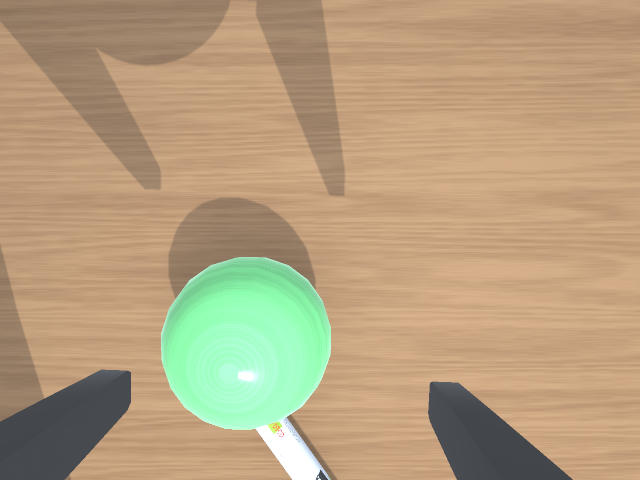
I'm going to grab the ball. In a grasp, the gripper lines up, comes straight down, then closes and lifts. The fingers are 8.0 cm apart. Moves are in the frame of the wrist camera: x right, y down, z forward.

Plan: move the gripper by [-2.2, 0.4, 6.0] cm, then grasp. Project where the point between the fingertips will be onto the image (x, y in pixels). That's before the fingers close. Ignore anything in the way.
[242, 344]

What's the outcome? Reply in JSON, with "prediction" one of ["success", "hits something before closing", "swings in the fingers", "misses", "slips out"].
{"prediction": "success"}

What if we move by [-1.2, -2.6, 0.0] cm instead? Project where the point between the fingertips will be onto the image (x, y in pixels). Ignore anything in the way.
[233, 297]

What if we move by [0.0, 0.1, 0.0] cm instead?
[279, 396]
